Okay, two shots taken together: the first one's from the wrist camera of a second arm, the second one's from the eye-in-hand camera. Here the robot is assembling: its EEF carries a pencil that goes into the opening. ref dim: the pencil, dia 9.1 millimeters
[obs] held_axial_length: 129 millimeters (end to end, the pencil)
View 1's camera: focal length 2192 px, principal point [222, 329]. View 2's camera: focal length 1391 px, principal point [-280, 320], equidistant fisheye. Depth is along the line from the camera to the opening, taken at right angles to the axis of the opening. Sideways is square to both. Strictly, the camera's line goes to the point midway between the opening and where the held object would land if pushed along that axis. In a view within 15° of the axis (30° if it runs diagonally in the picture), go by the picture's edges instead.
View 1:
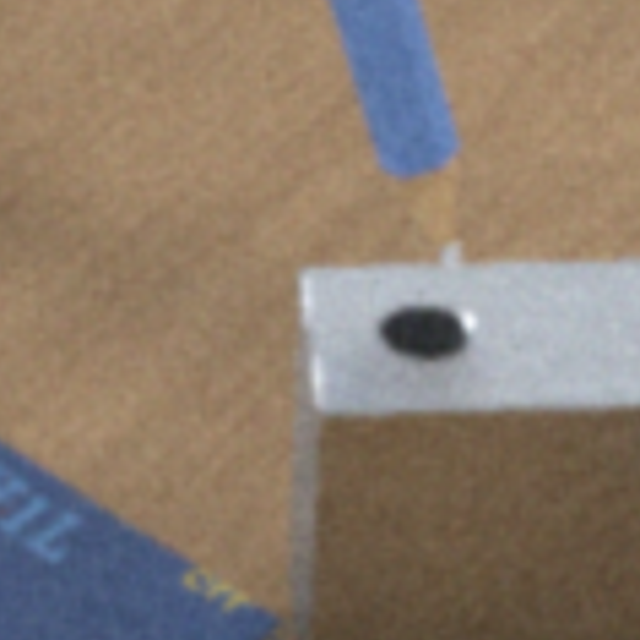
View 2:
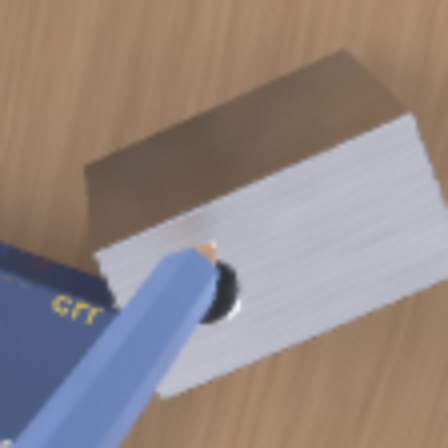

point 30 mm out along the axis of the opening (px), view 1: [444, 98]
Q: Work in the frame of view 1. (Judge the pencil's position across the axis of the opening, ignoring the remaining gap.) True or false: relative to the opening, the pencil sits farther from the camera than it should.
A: True
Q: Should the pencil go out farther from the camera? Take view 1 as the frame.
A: No
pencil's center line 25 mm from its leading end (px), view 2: [170, 303]
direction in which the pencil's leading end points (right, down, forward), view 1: [0.30, 0.83, 0.48]
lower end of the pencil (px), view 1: [453, 269]
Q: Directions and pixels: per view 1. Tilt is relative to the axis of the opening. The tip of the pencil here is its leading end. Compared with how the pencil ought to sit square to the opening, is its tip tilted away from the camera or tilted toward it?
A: Toward it
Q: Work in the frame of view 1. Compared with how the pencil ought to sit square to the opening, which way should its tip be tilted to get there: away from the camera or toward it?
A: Away from the camera
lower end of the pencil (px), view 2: [212, 244]
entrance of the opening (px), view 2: [205, 293]
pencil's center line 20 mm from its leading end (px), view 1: [408, 117]
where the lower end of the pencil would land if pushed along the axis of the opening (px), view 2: [210, 238]
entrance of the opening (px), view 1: [425, 329]
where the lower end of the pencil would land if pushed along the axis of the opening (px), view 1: [451, 288]
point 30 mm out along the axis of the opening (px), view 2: [229, 375]
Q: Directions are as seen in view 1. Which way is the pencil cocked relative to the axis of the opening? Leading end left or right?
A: right
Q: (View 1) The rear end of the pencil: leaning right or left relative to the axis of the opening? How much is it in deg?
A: 19° left
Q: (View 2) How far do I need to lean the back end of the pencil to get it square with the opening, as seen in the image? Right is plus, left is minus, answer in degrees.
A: 18°
